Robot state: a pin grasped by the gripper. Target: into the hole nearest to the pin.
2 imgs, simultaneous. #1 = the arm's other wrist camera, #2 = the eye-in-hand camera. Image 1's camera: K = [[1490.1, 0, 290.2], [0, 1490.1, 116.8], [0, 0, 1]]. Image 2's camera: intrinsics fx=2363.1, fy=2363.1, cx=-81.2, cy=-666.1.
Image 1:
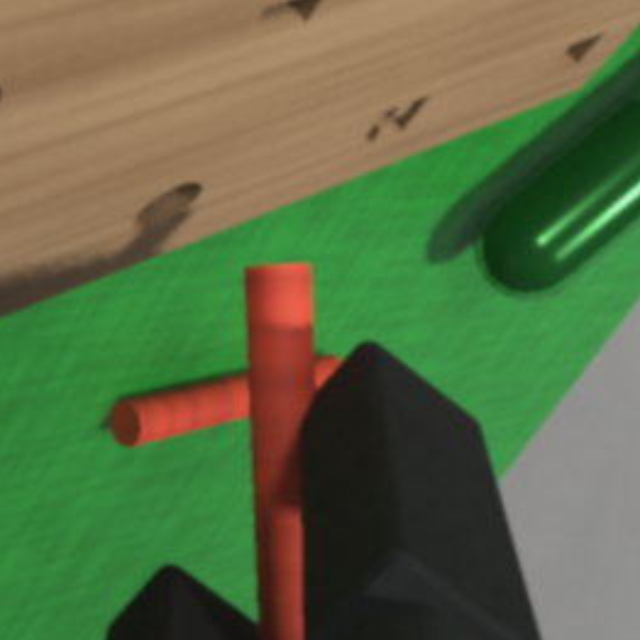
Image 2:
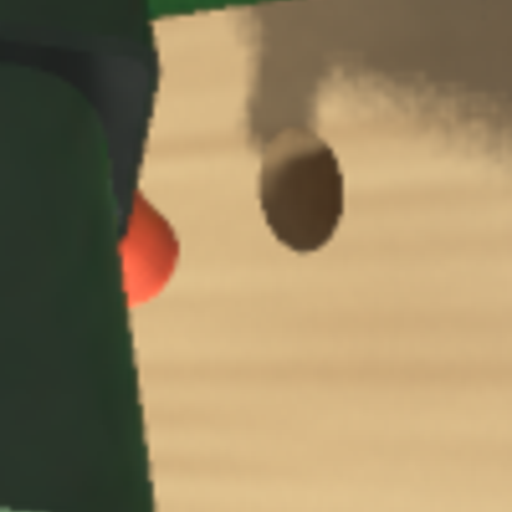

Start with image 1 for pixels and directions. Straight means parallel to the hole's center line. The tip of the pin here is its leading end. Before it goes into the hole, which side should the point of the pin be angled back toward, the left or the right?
It should be angled back toward the left.
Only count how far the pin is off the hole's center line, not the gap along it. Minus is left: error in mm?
5.2 mm
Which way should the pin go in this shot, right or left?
It should go left.
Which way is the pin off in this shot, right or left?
It's off to the right.
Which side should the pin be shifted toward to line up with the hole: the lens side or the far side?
the far side
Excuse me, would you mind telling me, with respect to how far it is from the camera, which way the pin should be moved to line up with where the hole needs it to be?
Farther from the camera
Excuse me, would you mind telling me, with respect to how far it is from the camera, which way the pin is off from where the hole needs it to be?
Too near the camera
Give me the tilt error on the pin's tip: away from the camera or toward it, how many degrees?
Toward the camera, 15°
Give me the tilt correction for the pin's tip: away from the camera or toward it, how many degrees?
Away from the camera, 15°
